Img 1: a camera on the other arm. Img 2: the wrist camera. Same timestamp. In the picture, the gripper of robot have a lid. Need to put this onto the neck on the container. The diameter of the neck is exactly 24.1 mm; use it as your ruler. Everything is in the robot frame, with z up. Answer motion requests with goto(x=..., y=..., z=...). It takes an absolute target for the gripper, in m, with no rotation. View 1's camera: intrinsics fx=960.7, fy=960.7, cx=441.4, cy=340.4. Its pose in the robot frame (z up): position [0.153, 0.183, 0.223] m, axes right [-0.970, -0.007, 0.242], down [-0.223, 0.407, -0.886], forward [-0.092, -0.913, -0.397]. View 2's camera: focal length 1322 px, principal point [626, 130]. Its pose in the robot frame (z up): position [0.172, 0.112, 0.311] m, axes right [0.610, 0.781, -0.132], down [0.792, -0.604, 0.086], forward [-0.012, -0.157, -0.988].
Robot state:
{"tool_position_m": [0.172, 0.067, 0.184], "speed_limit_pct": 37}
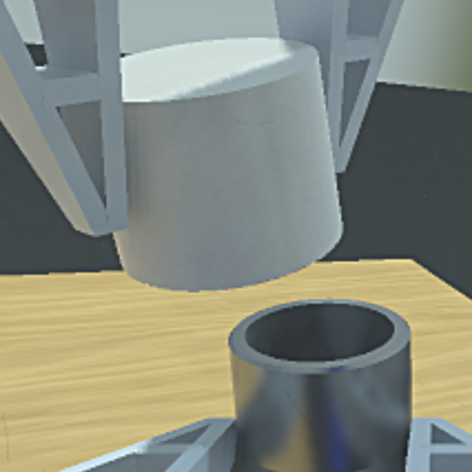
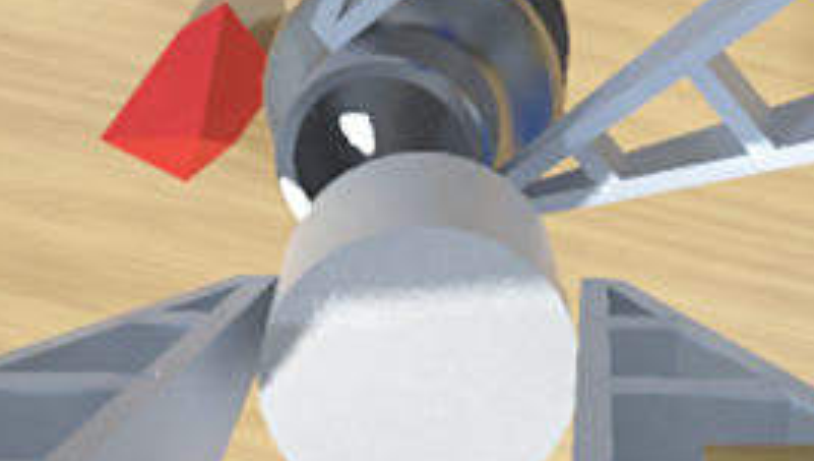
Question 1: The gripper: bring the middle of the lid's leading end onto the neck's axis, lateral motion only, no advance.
goto(x=0.162, y=0.069, z=0.187)
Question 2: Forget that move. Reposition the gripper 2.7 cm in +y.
goto(x=0.172, y=0.094, z=0.184)
